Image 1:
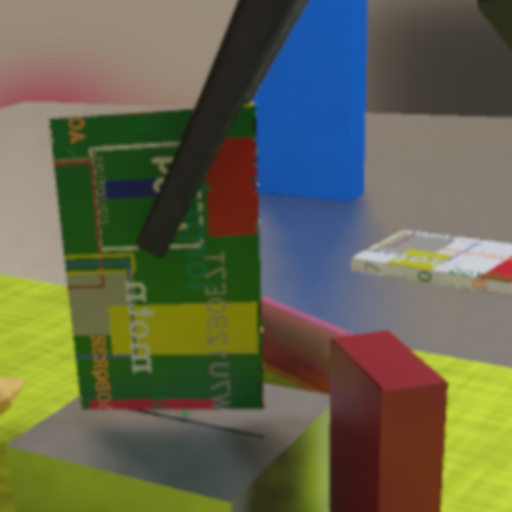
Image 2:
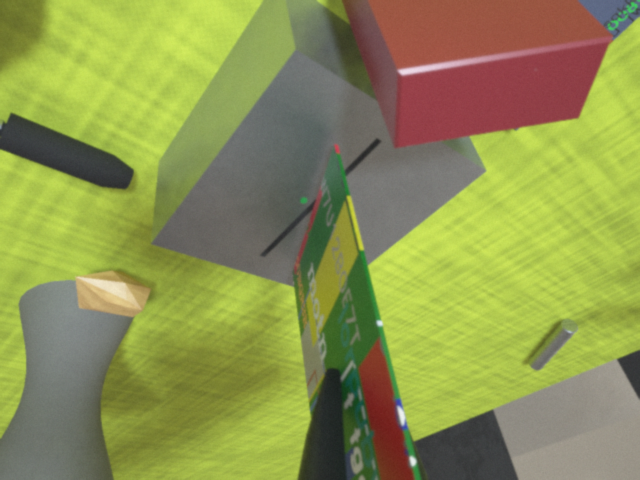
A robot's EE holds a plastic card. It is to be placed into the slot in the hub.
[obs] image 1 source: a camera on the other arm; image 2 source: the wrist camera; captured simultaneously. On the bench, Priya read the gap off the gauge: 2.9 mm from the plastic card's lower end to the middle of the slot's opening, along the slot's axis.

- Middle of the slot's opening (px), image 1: [179, 419]
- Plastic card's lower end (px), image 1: [170, 409]
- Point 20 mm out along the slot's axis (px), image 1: [175, 356]
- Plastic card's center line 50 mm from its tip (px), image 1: [159, 245]
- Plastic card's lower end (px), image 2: [311, 217]
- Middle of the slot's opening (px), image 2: [314, 204]
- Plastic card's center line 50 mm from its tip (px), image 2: [340, 385]
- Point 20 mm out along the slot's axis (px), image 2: [324, 260]
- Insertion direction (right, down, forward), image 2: [-0.14, -0.77, 0.62]
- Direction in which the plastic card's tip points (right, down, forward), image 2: [-0.14, -0.77, 0.62]
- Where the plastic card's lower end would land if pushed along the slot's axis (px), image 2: [310, 209]
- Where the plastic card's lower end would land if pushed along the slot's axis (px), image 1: [171, 418]
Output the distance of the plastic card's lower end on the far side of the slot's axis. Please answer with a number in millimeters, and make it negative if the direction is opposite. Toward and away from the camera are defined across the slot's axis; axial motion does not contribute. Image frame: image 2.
+2.0
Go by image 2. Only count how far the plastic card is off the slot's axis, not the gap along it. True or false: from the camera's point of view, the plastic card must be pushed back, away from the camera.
False
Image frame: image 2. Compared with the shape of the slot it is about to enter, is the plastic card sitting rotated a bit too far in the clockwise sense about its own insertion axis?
No
